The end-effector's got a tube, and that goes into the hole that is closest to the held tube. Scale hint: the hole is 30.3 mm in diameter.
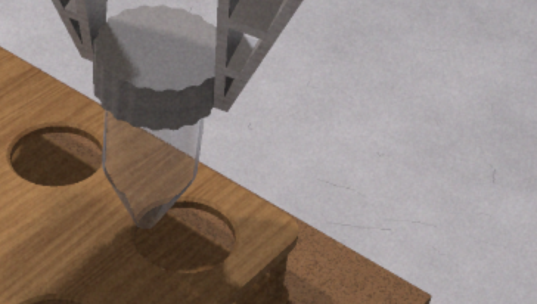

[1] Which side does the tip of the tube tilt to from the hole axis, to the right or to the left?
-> Left
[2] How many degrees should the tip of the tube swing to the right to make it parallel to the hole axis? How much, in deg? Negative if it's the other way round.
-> 3
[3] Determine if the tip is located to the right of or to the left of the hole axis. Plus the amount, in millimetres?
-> Left, 11.9 mm
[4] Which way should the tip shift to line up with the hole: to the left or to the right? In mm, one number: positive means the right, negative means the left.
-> 11.9
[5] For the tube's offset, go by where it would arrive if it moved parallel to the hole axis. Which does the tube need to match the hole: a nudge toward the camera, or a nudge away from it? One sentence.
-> It needs a nudge away from the camera.
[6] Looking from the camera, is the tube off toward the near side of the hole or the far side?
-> Near side
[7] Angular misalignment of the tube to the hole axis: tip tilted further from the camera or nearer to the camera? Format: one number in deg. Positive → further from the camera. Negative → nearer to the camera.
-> 5
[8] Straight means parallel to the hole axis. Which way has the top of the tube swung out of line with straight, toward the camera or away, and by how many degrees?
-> Toward the camera, 5°
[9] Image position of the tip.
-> [145, 220]
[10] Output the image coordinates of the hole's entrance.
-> [185, 232]
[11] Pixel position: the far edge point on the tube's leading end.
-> [145, 211]
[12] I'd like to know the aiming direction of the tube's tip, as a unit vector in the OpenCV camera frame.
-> [-0.08, 0.68, 0.72]
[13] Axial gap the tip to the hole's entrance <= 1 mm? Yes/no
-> No
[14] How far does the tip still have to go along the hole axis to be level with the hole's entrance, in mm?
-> 6.9 mm
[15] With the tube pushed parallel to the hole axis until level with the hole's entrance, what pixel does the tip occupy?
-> [145, 237]
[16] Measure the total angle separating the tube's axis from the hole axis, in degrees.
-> 6°
